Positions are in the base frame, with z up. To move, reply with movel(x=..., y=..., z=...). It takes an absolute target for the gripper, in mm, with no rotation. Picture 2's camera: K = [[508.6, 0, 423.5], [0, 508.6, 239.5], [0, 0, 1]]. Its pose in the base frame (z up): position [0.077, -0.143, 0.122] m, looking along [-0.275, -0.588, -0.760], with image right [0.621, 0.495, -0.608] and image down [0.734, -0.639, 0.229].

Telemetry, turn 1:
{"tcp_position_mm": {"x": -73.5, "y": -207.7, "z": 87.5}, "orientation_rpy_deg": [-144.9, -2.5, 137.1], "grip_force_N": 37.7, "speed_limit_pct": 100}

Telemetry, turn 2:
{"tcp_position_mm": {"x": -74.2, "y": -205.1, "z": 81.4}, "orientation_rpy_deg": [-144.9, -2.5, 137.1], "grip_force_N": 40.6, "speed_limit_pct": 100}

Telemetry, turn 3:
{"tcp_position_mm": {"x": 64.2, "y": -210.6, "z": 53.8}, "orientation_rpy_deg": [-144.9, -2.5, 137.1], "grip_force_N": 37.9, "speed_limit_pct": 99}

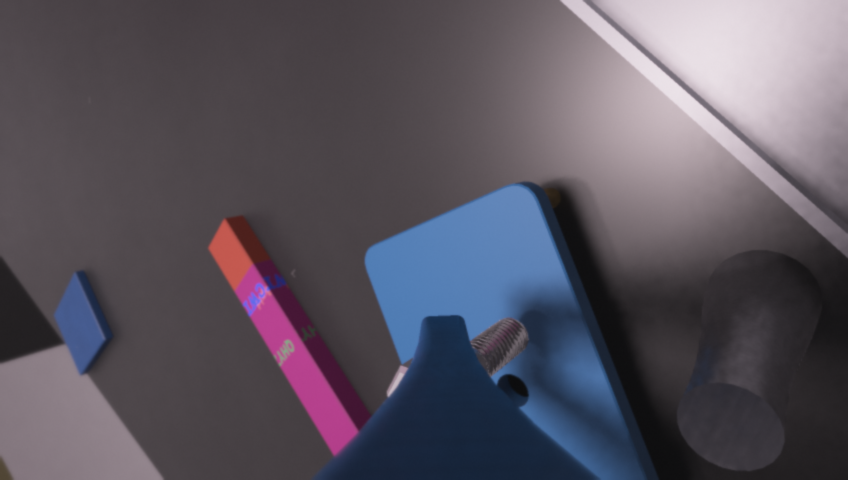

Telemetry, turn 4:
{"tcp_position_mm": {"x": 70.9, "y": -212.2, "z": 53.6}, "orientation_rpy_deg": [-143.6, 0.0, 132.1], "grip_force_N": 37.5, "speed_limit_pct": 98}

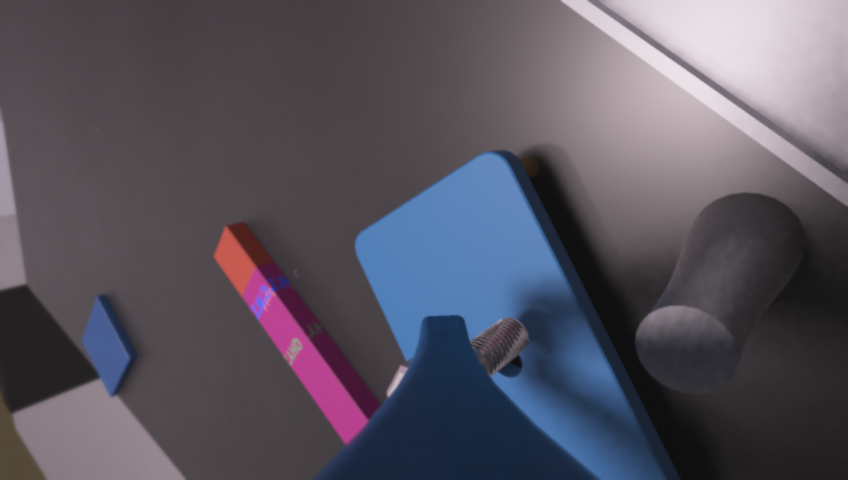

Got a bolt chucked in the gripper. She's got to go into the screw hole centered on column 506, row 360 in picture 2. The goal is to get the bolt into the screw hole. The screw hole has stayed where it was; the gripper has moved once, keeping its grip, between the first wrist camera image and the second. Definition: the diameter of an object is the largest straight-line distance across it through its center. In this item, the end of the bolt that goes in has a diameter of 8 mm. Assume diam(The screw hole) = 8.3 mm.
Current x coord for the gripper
70.9

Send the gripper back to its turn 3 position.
movel(x=64.2, y=-210.6, z=53.8)

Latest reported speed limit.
98%

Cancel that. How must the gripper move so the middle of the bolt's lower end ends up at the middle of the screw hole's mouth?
movel(x=74.3, y=-223.8, z=47.0)
